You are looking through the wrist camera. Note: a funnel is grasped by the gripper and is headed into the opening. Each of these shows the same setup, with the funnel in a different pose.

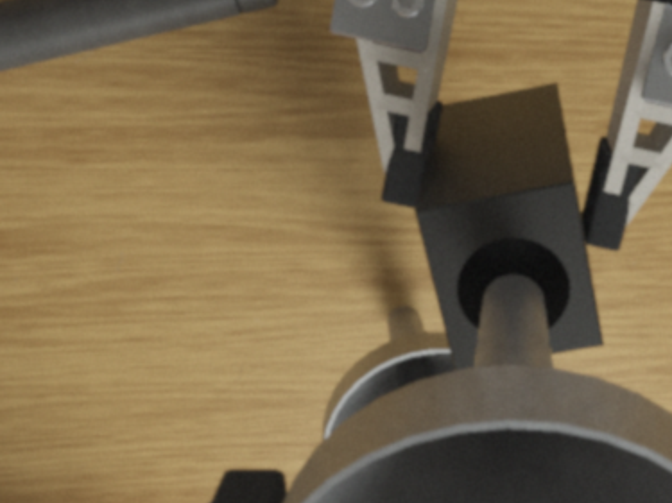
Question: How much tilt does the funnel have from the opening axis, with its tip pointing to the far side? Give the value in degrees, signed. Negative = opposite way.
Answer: 0
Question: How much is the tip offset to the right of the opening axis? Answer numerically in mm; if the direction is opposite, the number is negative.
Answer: 0.0

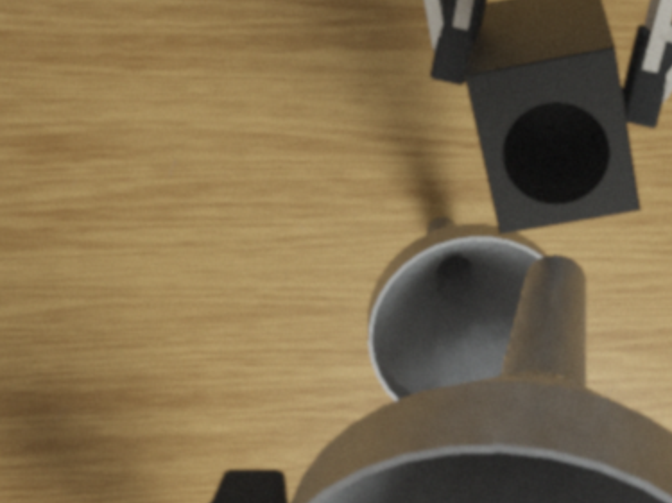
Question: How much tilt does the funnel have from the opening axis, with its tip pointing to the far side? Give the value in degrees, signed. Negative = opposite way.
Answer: -3
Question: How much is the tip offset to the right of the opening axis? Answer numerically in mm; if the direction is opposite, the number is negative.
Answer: -0.8

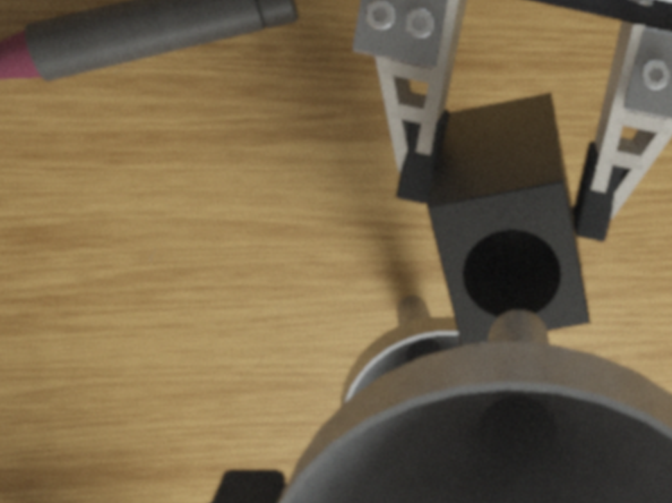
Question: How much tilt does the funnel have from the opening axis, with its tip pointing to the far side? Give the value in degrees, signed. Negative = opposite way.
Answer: 7
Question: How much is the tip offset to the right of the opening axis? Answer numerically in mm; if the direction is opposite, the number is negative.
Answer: 1.2

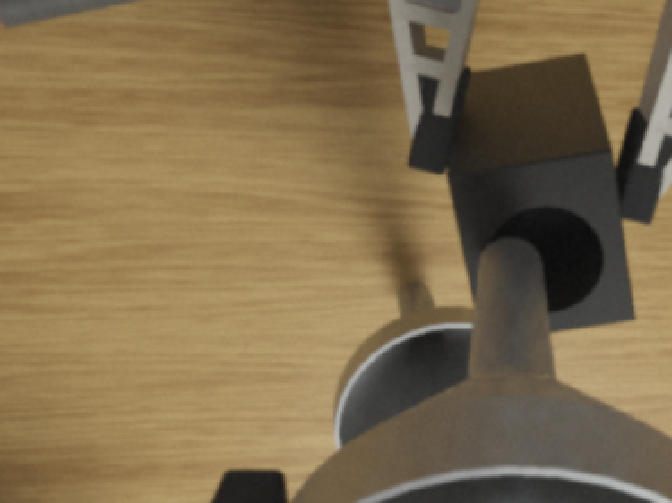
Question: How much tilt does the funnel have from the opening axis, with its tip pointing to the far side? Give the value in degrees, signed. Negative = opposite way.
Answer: -7
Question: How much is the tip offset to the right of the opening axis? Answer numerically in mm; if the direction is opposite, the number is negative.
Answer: -5.8

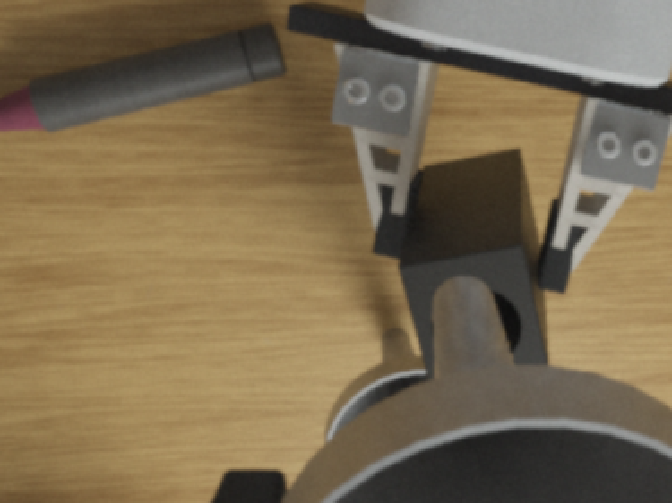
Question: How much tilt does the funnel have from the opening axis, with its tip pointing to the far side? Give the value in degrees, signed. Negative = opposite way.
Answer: 1
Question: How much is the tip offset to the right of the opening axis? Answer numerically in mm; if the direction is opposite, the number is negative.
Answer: -3.0

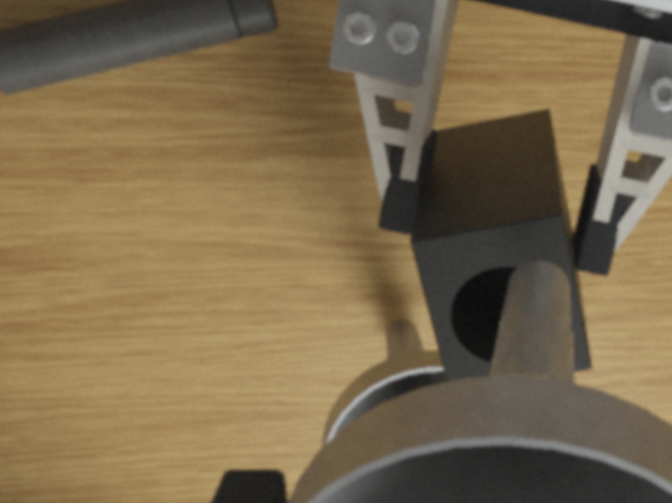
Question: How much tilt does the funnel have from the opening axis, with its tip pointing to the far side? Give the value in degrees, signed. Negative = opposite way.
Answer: -3
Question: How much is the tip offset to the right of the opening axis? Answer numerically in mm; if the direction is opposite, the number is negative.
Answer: 6.0
